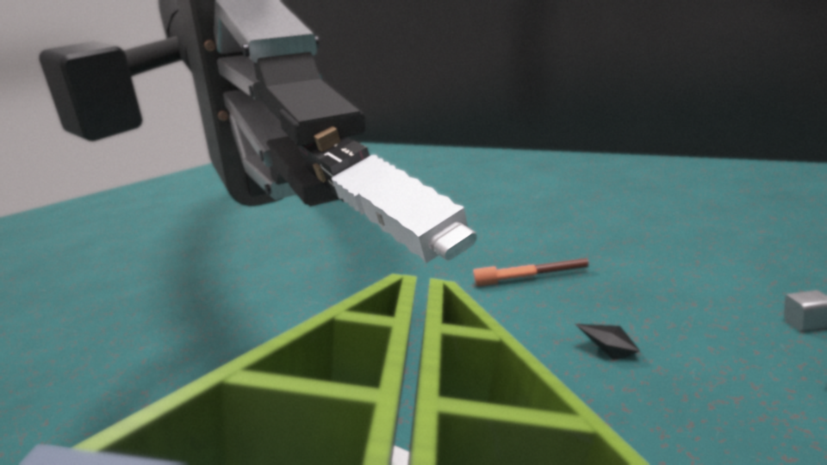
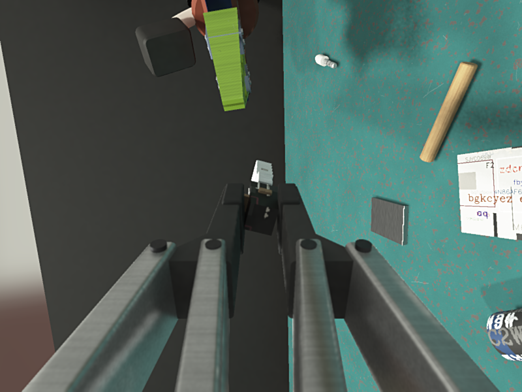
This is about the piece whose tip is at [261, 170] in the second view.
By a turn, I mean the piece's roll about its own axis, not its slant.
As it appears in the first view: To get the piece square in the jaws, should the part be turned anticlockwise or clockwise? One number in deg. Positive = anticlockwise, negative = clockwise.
-14.5

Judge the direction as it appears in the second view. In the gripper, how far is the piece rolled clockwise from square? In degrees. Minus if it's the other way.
14.5

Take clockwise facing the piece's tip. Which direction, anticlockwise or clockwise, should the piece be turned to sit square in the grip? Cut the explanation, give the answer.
clockwise

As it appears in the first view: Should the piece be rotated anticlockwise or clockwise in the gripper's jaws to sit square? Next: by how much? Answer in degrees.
clockwise, 14.5°
